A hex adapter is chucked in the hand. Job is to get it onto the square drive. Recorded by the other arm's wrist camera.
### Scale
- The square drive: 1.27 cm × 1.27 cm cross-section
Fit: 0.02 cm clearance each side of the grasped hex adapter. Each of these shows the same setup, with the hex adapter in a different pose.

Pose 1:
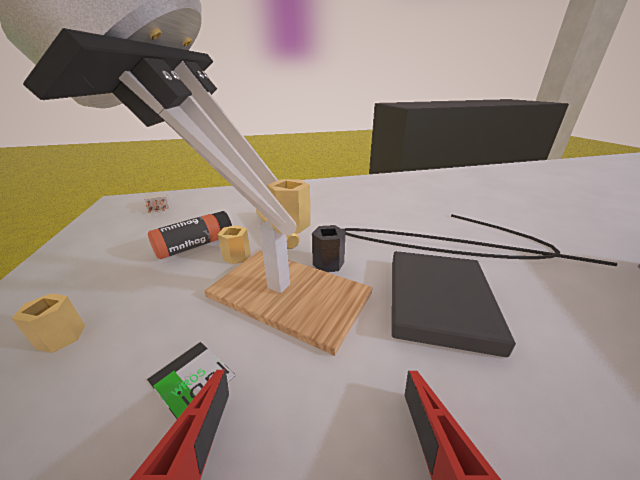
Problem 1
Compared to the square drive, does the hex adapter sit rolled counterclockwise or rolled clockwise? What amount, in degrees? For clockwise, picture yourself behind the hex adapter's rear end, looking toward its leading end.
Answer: 0 deg
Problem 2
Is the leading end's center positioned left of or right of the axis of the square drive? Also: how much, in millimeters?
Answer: right, 11.7 mm
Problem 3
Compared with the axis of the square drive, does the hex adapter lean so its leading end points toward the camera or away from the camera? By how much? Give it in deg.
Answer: toward, 2 deg
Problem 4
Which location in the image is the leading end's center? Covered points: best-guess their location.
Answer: (290, 225)
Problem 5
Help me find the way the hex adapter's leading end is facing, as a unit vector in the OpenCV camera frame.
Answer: [-0.01, 0.88, 0.47]

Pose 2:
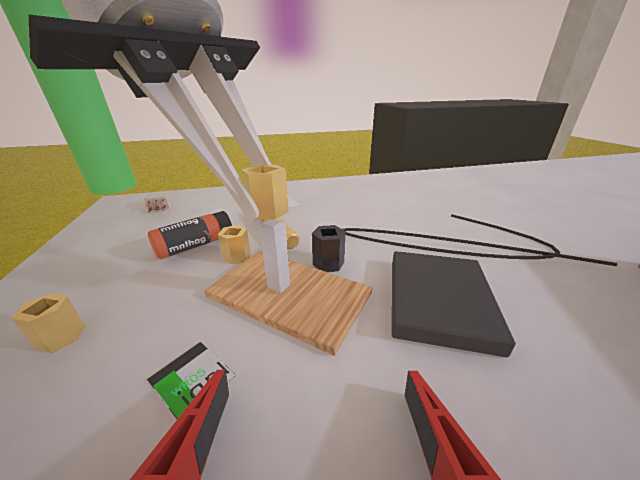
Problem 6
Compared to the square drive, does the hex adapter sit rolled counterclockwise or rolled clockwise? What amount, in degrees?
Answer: clockwise, 2 deg
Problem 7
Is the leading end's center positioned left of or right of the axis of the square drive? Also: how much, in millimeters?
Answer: left, 1.7 mm
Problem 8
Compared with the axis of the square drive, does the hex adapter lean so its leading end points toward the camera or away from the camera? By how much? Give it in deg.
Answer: toward, 3 deg
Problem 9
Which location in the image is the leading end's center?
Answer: (268, 212)
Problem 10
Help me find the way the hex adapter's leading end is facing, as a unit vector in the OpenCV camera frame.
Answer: [0.02, 0.89, 0.46]

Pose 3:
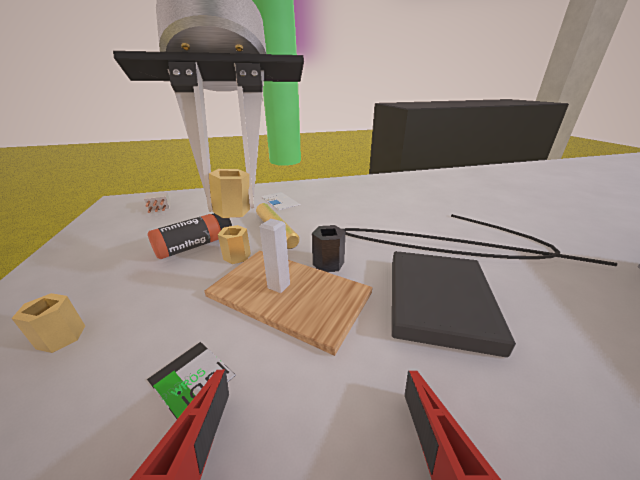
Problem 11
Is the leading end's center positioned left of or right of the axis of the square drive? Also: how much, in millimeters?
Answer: left, 25.9 mm
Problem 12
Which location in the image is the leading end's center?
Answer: (231, 211)
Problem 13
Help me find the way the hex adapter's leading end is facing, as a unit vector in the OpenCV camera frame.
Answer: [-0.11, 0.87, 0.48]

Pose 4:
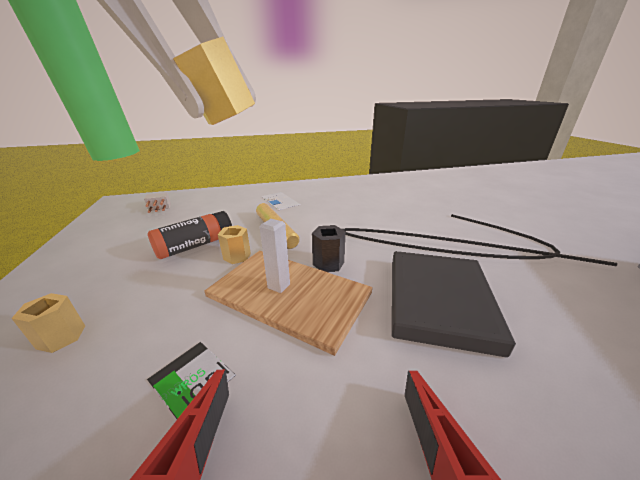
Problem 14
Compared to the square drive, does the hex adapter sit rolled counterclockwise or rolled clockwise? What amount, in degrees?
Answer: clockwise, 3 deg
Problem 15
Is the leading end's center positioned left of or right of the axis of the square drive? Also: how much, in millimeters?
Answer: left, 14.3 mm
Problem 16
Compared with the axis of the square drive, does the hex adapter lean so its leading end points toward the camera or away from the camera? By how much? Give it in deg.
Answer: 0 deg
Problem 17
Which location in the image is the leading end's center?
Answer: (231, 114)
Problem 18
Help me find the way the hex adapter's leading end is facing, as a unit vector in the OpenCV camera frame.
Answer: [0.36, 0.76, 0.55]

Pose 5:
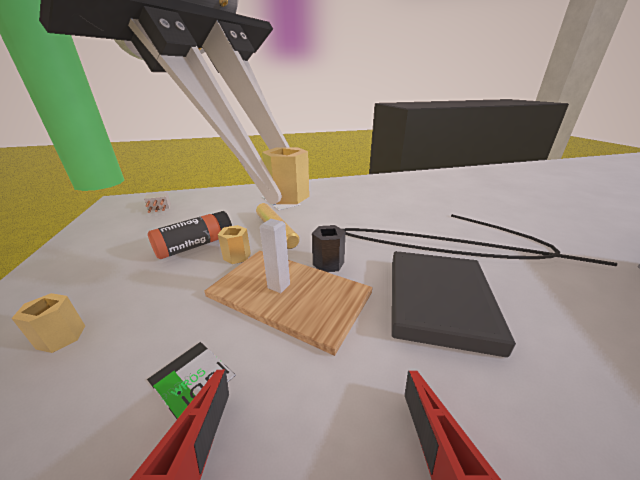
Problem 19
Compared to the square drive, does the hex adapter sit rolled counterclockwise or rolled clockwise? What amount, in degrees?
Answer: 0 deg
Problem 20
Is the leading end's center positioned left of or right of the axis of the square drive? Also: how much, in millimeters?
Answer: right, 11.5 mm
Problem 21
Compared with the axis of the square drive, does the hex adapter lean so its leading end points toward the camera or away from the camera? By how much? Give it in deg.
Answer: 0 deg
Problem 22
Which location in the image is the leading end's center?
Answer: (288, 197)
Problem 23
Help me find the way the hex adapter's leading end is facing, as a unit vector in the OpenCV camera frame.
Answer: [0.01, 0.86, 0.50]

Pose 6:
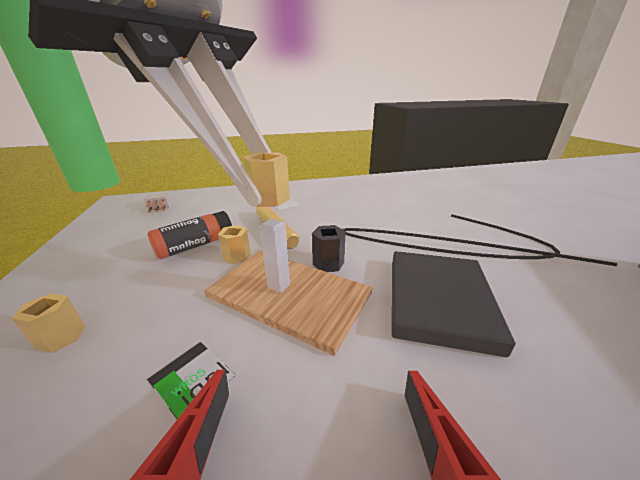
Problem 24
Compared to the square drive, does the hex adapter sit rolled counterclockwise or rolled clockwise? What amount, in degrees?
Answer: 0 deg
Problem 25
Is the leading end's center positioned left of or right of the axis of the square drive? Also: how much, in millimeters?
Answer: 0.0 mm
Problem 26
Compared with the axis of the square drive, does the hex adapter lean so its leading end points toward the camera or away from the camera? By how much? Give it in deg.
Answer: 0 deg
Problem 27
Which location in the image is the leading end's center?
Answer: (269, 200)
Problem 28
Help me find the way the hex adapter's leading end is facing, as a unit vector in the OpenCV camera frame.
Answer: [0.01, 0.86, 0.50]

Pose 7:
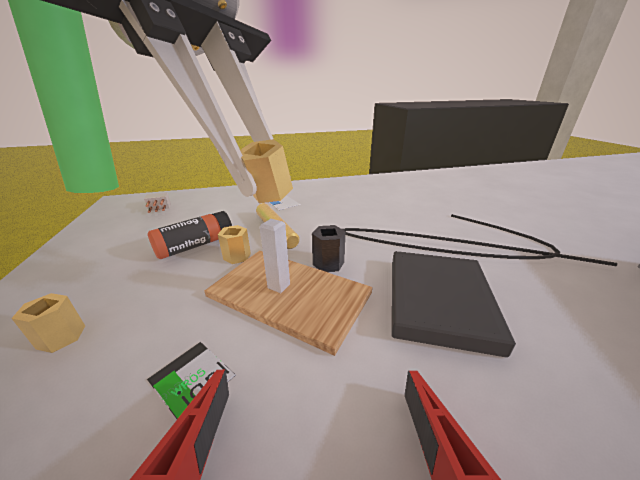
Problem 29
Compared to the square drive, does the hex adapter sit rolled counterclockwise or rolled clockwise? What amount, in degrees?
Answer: clockwise, 2 deg
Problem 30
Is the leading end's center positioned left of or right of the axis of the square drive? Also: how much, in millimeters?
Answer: right, 2.1 mm
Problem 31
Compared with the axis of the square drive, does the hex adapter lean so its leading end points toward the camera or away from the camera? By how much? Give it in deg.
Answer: away, 11 deg
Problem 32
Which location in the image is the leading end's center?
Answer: (272, 191)
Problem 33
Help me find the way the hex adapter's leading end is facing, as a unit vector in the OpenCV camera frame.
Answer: [0.14, 0.73, 0.67]

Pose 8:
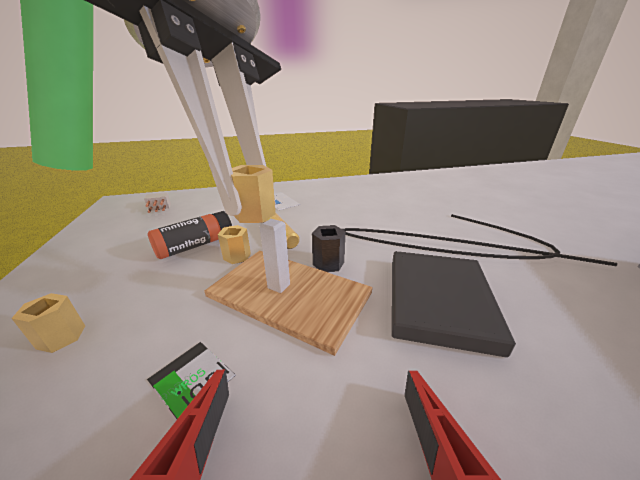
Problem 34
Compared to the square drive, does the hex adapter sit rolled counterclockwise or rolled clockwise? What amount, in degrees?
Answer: counterclockwise, 2 deg
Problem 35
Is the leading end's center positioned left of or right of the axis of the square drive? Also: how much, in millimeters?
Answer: left, 10.4 mm
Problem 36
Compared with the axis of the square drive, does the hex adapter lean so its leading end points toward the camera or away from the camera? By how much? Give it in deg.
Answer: 0 deg
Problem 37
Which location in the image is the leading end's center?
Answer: (254, 214)
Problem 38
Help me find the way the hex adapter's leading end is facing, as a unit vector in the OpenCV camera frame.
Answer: [-0.01, 0.87, 0.50]
